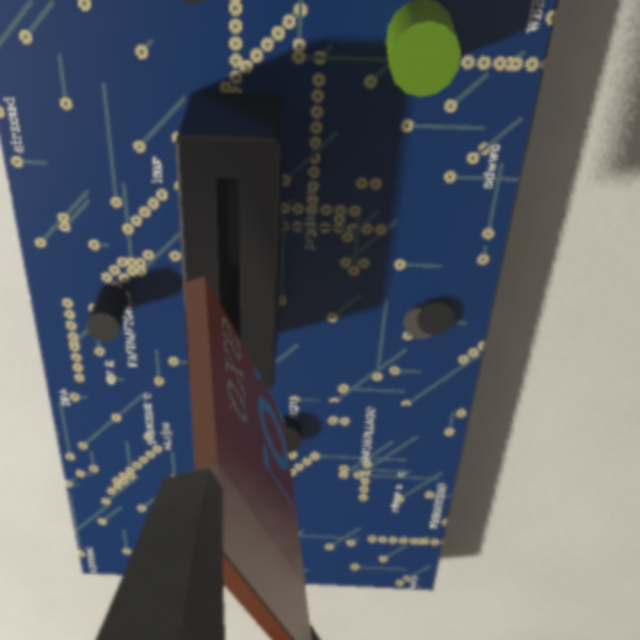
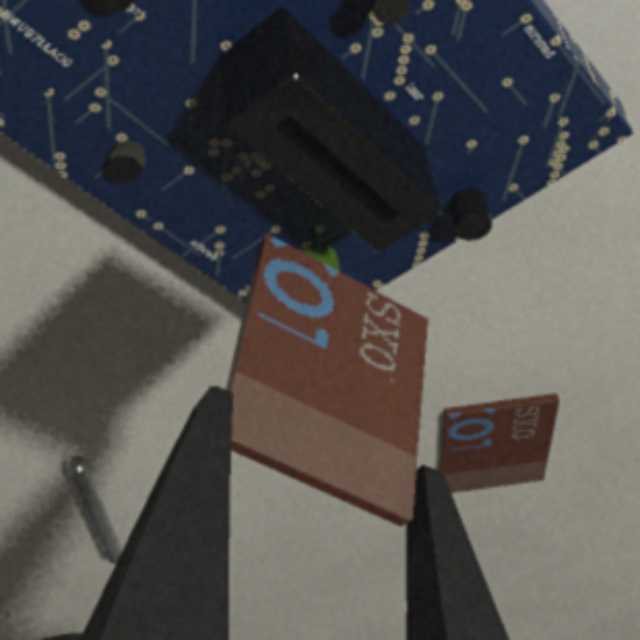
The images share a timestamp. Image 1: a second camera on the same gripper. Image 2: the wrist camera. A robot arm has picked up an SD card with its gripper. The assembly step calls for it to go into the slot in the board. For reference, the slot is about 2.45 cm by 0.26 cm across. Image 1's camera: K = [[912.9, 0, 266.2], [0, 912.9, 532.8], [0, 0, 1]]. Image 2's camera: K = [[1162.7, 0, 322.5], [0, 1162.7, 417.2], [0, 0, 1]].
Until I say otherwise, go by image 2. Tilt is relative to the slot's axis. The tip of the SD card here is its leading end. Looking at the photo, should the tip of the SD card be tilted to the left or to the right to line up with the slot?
To the left.
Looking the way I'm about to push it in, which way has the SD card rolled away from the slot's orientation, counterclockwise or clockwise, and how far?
Counterclockwise, 21°.
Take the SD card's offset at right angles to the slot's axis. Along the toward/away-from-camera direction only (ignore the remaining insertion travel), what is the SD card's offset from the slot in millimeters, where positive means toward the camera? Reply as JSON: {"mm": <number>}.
{"mm": -1.5}
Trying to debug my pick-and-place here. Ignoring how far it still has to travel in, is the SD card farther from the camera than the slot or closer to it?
Farther
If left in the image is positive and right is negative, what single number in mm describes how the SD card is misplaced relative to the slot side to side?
+2.1 mm
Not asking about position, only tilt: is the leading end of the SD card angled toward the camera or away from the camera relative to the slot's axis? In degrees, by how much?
7° away
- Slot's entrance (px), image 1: (229, 276)
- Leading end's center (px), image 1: (239, 356)
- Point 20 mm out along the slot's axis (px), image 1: (214, 370)
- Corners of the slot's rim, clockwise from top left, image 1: (216, 177), (239, 178), (240, 361), (220, 360)
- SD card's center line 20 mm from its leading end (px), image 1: (253, 508)
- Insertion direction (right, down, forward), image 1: [0.05, -0.70, 0.71]
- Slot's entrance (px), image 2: (340, 172)
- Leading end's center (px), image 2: (345, 281)
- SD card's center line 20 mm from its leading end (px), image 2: (327, 400)
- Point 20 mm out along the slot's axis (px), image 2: (363, 284)
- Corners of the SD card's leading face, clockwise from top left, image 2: (266, 232), (428, 317), (419, 326), (258, 243)
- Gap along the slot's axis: 17.6 mm
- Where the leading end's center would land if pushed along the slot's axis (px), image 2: (327, 184)
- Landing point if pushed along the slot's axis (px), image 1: (250, 275)
